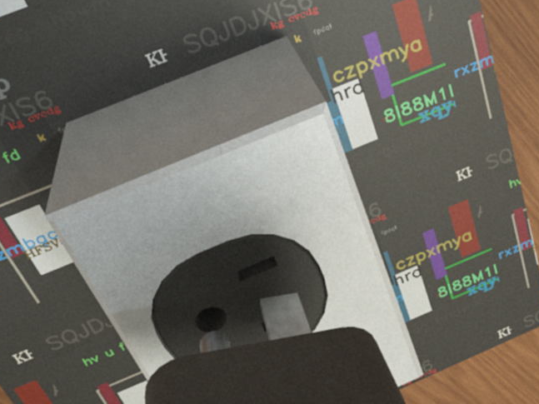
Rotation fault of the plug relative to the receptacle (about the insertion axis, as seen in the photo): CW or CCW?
CW
